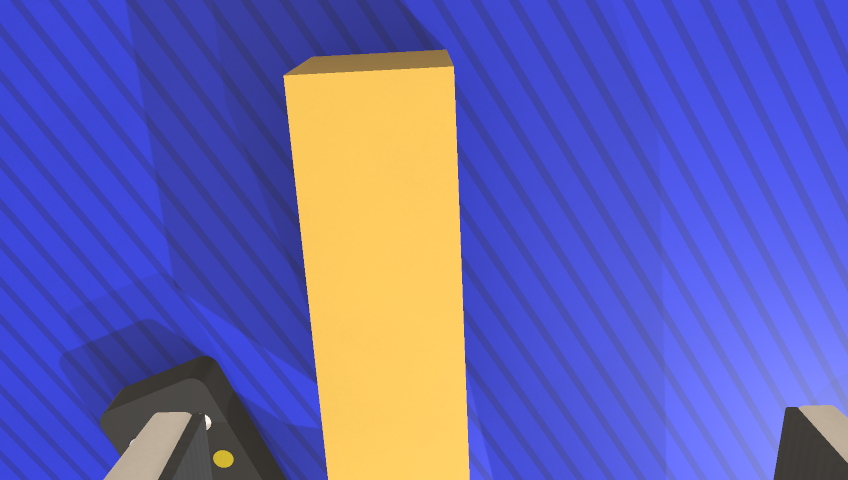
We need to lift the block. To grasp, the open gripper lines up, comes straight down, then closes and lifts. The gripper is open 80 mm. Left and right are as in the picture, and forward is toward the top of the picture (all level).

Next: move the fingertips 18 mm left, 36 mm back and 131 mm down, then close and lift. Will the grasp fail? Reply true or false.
false
